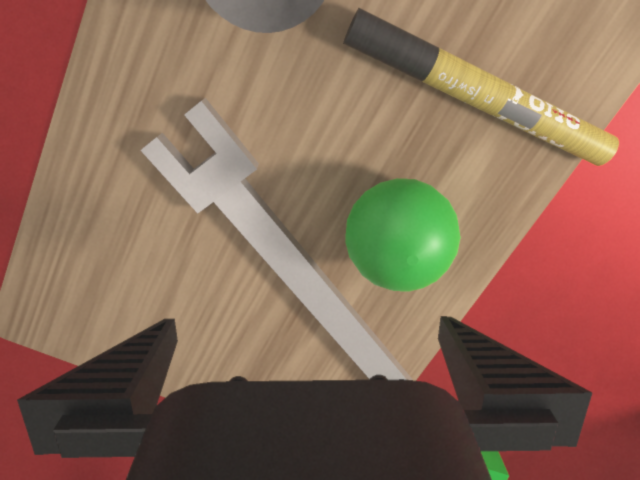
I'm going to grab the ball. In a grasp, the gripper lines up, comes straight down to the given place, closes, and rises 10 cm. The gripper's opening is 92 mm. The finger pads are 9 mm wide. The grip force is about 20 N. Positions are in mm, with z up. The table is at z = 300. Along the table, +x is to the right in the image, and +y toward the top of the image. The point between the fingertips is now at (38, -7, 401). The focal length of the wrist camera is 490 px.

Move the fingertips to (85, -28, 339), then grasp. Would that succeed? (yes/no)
no
